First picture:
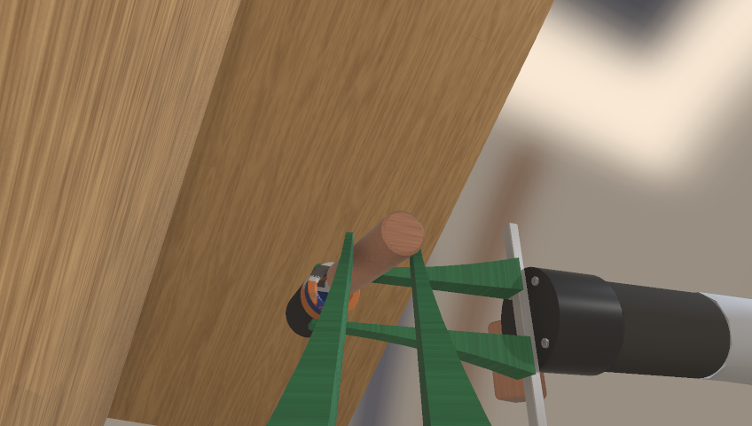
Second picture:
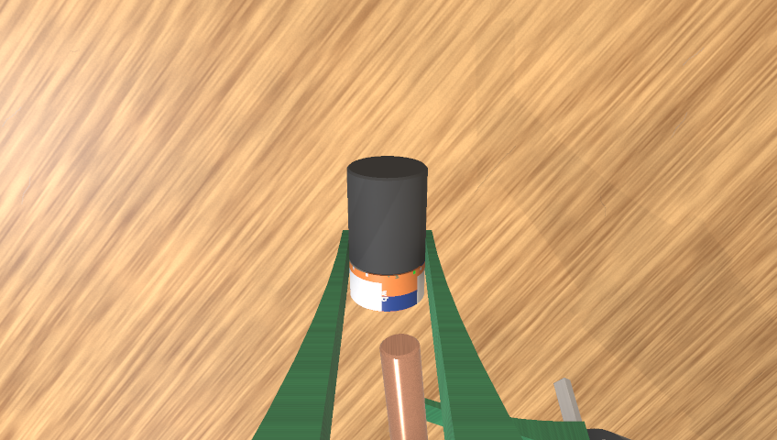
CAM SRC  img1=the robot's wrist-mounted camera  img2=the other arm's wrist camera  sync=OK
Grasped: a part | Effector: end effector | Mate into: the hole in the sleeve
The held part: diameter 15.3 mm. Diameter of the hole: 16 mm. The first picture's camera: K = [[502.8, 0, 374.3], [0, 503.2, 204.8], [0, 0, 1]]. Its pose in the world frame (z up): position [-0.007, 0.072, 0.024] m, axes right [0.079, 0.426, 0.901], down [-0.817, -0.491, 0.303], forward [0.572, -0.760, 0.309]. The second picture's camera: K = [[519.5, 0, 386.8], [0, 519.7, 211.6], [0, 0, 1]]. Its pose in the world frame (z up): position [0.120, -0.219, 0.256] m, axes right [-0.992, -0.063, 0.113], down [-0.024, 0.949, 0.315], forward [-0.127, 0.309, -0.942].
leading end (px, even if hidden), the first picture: (343, 278)
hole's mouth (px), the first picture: (334, 287)
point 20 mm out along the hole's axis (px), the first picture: (348, 273)
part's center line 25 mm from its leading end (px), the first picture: (363, 263)
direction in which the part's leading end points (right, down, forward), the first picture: [-0.37, 0.36, 0.86]
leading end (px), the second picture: (399, 344)
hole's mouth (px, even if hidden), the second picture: (387, 292)
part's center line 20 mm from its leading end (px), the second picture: (403, 386)
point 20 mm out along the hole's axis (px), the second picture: (387, 340)
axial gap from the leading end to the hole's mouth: 24.5 mm
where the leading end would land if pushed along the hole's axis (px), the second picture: (400, 287)
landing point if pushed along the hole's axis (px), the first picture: (326, 296)

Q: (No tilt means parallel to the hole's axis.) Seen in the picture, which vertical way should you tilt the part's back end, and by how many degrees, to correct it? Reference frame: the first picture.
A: Up, 5°

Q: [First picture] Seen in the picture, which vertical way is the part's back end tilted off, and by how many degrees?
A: Down, 5°

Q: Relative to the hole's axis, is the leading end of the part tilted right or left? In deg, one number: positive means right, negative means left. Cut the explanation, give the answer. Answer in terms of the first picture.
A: 0

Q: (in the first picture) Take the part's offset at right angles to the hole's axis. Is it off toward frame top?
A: No

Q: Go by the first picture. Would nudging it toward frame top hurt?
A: No
